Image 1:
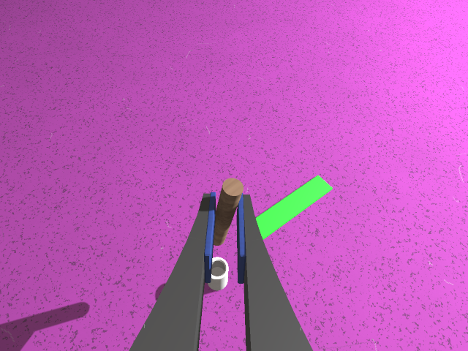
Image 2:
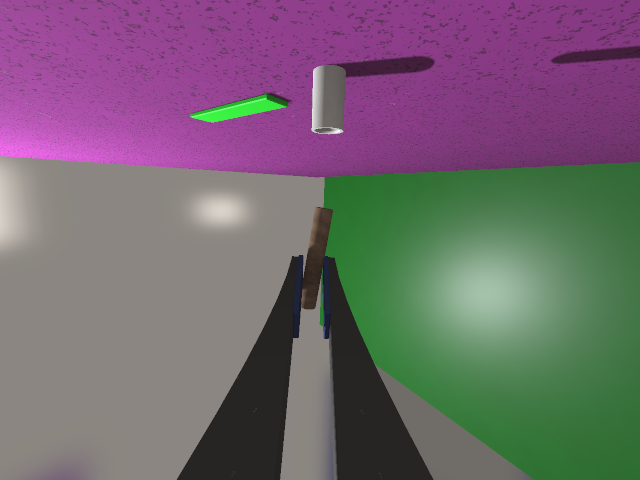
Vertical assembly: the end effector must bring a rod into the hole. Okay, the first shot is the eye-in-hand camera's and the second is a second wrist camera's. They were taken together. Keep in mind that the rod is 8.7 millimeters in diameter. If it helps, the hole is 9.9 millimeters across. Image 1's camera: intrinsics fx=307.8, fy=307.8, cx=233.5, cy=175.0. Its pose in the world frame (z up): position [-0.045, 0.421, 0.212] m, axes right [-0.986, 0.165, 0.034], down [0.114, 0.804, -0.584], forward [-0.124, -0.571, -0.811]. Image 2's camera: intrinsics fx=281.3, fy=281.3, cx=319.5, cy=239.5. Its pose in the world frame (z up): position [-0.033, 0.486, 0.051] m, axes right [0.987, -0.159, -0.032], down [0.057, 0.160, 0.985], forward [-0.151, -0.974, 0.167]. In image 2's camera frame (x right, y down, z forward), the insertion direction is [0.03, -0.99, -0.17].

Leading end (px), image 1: [217, 238]
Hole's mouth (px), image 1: [217, 268]
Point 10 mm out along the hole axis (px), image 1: [216, 262]
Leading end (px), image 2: [324, 208]
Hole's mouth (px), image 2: [327, 131]
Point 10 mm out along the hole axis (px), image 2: [326, 154]
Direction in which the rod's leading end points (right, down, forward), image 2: [0.17, -0.97, -0.17]
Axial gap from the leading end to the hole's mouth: 34.3 mm
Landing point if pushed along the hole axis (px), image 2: [326, 133]
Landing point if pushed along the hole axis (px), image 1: [217, 261]
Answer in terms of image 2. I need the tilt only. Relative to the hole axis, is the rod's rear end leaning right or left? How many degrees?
8.1° left
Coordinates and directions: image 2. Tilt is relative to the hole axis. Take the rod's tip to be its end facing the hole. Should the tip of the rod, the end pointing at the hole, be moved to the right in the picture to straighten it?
No
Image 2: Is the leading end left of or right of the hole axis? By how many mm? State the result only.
0.3 mm left
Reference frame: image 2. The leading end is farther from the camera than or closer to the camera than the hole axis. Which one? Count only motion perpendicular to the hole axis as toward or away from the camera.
Farther
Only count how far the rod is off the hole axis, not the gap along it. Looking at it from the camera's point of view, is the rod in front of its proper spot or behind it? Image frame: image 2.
behind
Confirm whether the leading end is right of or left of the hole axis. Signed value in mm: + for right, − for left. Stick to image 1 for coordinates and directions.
0.4
